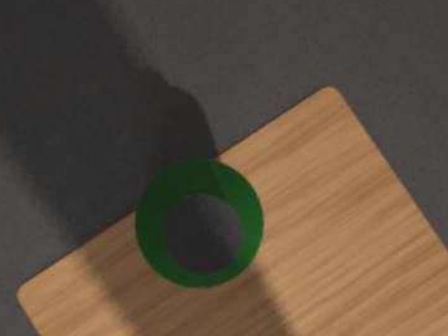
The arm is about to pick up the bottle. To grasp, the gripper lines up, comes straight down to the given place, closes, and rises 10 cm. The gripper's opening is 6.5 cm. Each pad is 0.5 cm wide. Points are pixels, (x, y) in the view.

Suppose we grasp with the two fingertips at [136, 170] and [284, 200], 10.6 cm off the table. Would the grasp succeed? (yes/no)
no
